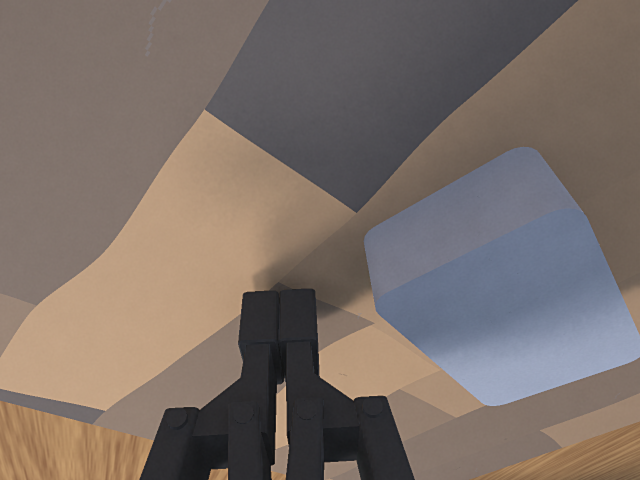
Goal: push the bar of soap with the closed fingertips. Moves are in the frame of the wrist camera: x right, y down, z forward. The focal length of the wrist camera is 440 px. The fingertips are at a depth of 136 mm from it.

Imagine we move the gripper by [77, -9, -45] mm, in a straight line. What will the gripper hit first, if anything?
The bar of soap
